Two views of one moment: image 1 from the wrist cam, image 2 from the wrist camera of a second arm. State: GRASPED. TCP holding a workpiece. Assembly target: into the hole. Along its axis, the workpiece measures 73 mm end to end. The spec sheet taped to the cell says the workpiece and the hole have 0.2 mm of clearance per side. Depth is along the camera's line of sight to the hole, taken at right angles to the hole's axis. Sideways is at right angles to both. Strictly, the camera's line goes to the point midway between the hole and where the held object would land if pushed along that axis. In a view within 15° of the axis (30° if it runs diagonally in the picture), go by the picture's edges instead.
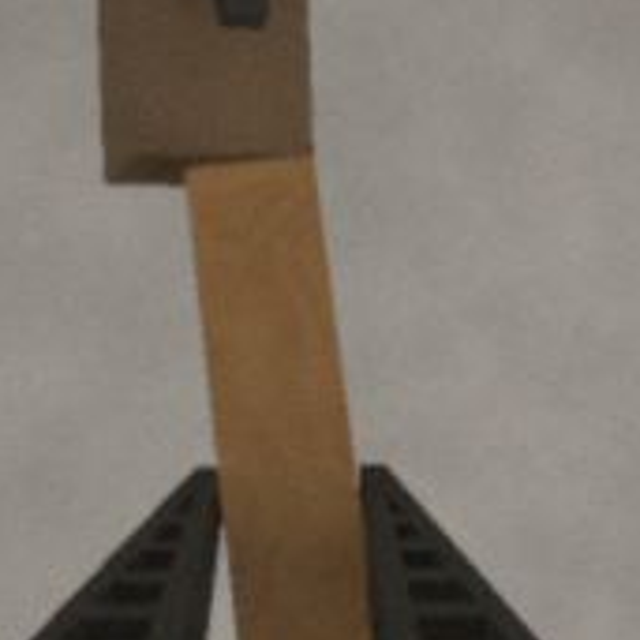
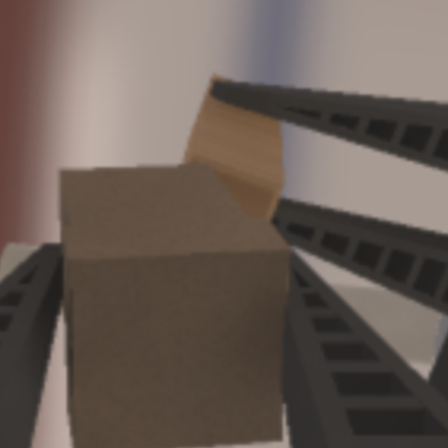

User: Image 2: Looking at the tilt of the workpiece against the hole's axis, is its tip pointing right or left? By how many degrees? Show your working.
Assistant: Tip at [221, 214]
50 mm back along its center line: [231, 141]
If it were straight, that would be at [175, 143]
The difference has a component of 50.5 px right
At about 4.6 px/mm, that's 50.5 / 4.6 = 11.0 mm
Its tail end leans asin(11.0 / 50) = 13° that way, so its tip points left
=> Left, 13°
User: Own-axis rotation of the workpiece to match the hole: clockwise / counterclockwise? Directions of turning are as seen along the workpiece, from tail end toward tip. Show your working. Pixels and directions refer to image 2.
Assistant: Across its tip, its midline runs from [182, 200] to [260, 227]
Matched to the hole, that would run from [180, 212] to [263, 215]
So it's rolled about 19° counterclockwise
=> Clockwise
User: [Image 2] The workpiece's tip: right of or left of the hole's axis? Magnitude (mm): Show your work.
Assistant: Tip at [221, 214], hole at [134, 236]
Gap along the axis ≈ 4.2 mm
Pushed straight in, it lands at [226, 221]
Its miss has a component of 88.9 px right
Scale that way ≈ 5.9 px/mm
Offset = 88.9 / 5.9 = 15.1 mm
=> Right, 15.1 mm
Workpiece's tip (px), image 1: [250, 182]
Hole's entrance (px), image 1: [204, 172]
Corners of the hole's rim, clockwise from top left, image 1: [134, 181], [161, 159], [278, 163], [243, 184]
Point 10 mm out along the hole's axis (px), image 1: [207, 240]
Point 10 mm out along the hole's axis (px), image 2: [127, 218]
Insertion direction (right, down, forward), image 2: [0.18, 0.31, -0.93]
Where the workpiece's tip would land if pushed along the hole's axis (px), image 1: [249, 151]
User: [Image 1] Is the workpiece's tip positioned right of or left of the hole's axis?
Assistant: Right
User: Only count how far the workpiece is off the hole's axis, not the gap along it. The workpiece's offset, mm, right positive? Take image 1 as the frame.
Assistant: 6.4 mm
